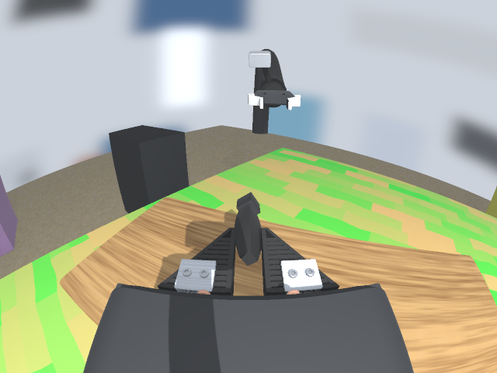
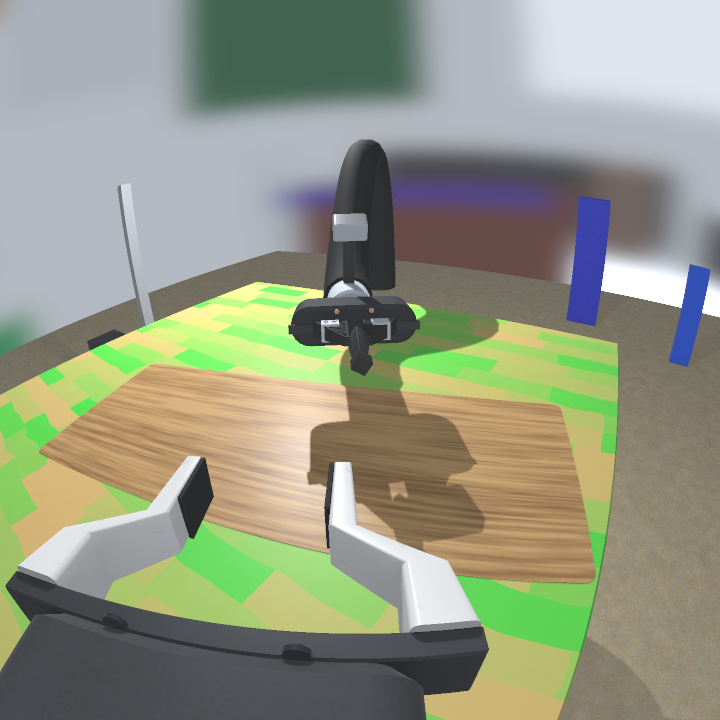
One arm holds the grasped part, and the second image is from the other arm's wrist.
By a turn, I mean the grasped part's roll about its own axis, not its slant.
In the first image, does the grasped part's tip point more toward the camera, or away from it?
Away
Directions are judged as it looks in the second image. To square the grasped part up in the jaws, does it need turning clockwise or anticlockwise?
Anticlockwise
